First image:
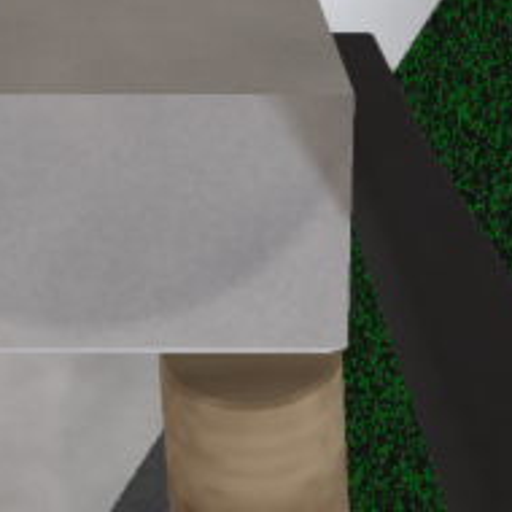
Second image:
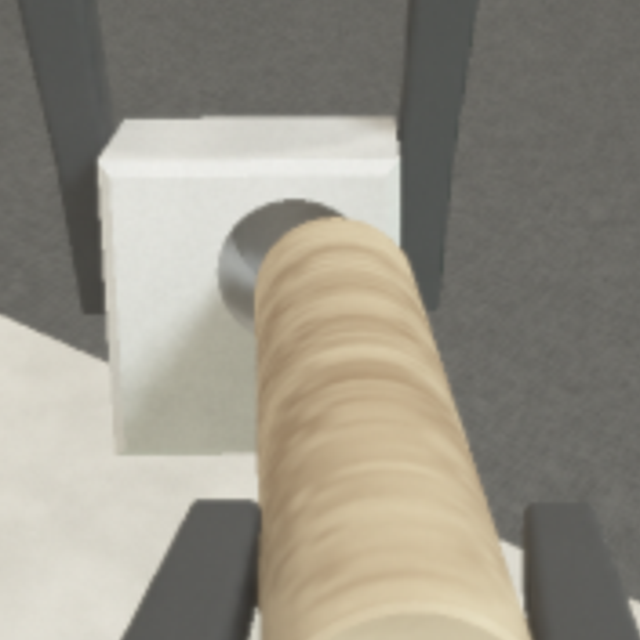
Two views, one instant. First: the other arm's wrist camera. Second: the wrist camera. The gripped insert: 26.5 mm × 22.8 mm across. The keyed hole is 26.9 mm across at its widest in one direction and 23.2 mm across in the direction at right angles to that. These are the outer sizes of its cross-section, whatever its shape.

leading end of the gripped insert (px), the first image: [249, 346]
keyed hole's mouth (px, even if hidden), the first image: [201, 279]
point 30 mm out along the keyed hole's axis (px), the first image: [200, 494]
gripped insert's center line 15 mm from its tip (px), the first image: [255, 453]
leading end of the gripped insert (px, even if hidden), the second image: [334, 292]
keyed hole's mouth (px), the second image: [295, 273]
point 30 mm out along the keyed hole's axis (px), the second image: [287, 344]
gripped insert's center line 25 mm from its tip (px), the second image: [345, 354]
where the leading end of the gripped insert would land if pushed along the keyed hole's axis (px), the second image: [335, 272]
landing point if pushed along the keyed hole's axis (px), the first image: [249, 280]

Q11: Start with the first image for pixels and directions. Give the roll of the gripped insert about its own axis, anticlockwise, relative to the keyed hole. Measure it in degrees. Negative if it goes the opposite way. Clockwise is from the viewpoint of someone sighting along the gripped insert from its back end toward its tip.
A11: -2.6

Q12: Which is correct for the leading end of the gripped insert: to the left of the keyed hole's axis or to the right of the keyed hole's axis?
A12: right

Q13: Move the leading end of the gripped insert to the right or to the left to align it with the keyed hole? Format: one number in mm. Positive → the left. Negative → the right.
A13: +6

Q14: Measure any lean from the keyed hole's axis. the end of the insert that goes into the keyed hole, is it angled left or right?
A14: left

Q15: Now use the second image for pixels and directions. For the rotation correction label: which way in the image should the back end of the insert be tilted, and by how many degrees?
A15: Left, 3.7°

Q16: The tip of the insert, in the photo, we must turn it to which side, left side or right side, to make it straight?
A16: right
